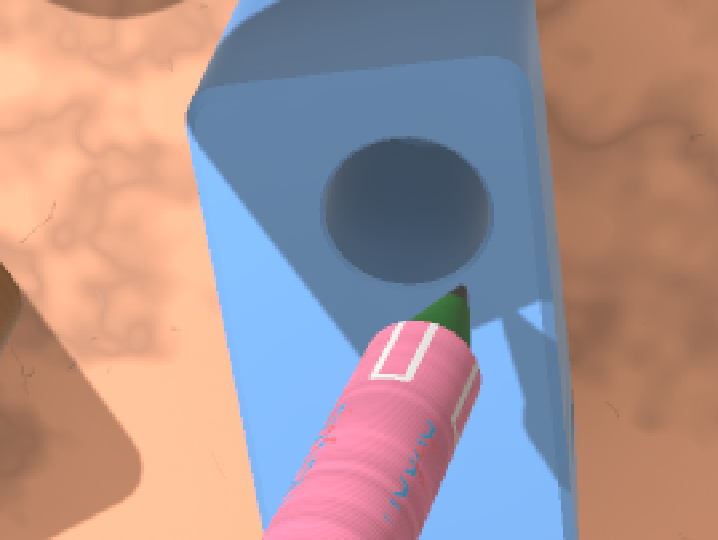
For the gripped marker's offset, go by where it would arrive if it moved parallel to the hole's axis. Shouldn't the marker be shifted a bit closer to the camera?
Yes

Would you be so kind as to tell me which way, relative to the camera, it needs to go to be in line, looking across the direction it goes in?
Toward the camera

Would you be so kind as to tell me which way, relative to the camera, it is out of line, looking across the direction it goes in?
Away from the camera

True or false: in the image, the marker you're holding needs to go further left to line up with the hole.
True

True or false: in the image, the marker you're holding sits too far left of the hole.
False

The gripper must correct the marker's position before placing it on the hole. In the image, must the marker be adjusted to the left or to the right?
To the left

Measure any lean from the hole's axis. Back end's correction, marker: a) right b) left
a

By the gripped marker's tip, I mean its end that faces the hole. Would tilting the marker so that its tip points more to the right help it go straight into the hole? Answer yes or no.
no
